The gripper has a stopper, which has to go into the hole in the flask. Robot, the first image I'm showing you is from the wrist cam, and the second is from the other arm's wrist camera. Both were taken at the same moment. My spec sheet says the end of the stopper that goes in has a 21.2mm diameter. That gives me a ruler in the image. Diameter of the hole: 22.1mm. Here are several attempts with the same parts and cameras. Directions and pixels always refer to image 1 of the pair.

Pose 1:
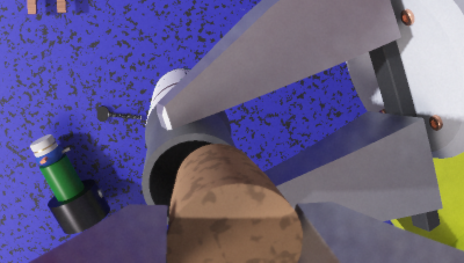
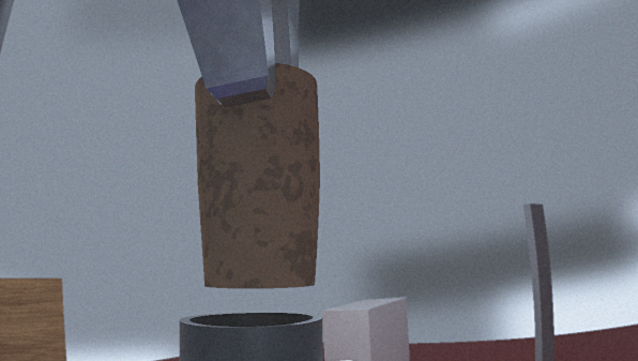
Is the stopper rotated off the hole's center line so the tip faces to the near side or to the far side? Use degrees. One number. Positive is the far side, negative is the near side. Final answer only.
1
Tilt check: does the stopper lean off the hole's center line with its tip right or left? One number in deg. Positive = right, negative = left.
0
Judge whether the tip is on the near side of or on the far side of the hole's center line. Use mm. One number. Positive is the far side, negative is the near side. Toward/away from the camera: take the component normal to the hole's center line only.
-1.5
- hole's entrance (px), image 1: (194, 183)

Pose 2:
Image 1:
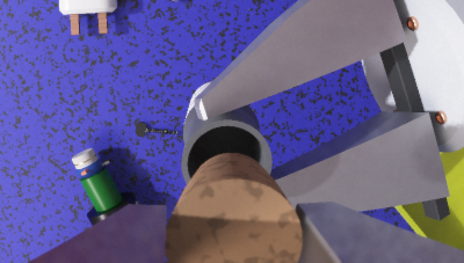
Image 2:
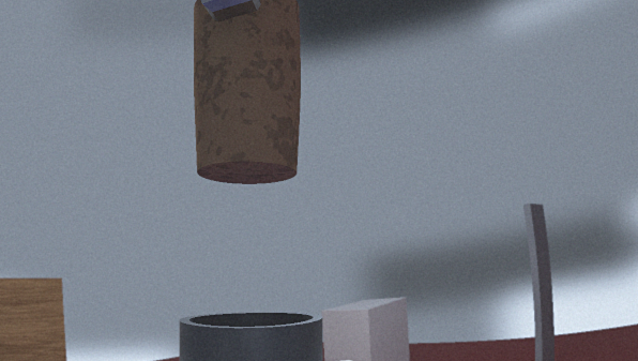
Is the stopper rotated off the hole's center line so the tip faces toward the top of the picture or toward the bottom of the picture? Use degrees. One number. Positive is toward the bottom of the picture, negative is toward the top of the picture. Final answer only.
2
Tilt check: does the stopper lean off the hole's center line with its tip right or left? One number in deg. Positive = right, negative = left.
2
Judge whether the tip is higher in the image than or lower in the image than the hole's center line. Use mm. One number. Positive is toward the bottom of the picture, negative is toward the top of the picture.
0.3
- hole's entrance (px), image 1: (226, 164)
